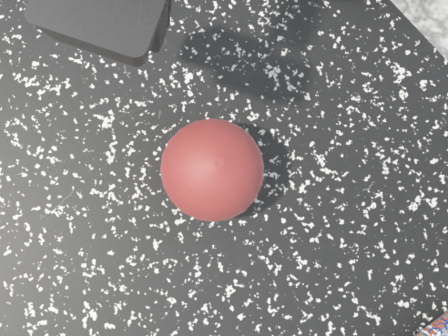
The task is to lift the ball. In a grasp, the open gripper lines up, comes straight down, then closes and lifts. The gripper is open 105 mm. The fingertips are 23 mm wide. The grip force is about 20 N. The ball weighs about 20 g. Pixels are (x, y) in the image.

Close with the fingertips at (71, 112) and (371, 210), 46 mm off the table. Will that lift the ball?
No
